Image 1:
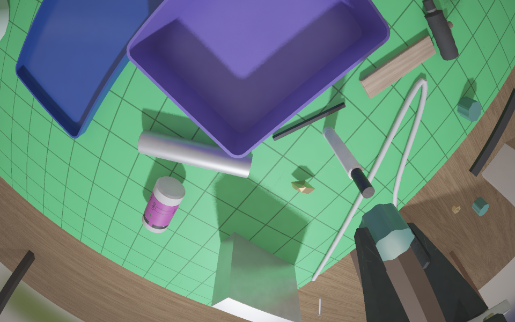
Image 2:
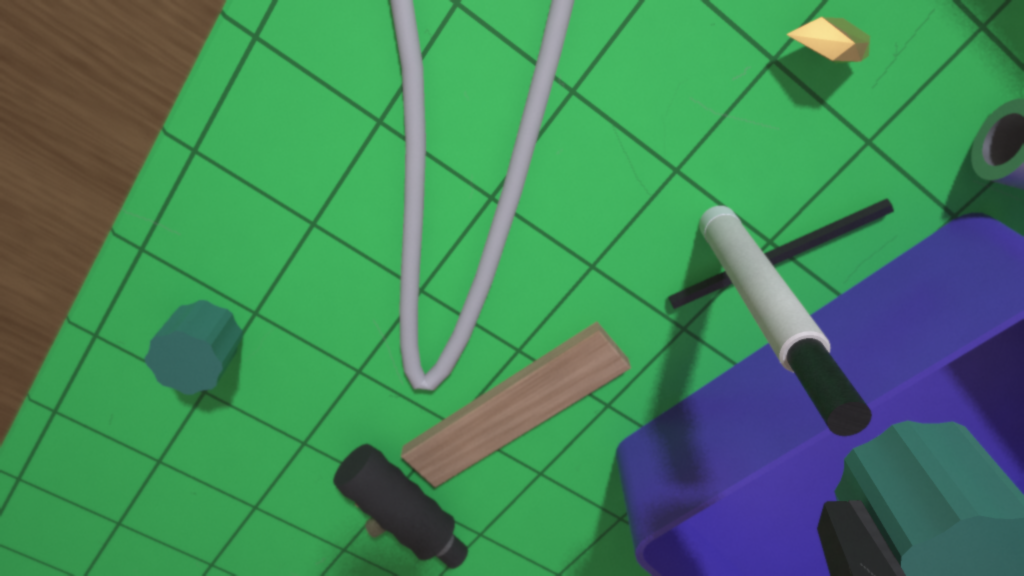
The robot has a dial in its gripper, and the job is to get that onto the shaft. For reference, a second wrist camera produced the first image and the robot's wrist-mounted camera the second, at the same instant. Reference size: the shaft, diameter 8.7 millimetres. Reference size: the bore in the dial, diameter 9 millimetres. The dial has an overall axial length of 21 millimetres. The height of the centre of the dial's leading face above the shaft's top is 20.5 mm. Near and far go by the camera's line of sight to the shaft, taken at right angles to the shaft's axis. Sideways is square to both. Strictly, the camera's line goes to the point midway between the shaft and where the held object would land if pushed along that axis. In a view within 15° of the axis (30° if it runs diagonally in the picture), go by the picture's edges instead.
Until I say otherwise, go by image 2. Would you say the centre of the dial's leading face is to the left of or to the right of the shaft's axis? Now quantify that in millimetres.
Right, 3.0 mm

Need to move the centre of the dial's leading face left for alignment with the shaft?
Yes

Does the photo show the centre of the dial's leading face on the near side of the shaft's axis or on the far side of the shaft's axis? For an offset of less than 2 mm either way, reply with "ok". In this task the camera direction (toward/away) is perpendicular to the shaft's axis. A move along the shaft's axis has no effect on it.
Near side

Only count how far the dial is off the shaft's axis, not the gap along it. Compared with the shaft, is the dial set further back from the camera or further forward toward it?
Further forward
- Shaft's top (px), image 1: [368, 192]
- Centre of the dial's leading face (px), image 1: [378, 219]
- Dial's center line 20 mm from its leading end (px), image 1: [392, 244]
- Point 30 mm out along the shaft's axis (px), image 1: [388, 225]
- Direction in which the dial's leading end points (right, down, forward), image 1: [-0.02, -0.47, 0.88]
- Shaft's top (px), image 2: [849, 419]
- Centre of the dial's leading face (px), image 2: [908, 475]
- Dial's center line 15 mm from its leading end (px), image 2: [955, 544]
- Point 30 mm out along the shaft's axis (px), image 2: [927, 536]
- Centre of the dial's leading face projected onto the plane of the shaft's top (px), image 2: [856, 402]
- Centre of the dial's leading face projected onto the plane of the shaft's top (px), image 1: [366, 198]

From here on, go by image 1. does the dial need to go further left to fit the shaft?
no

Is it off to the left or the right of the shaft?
left
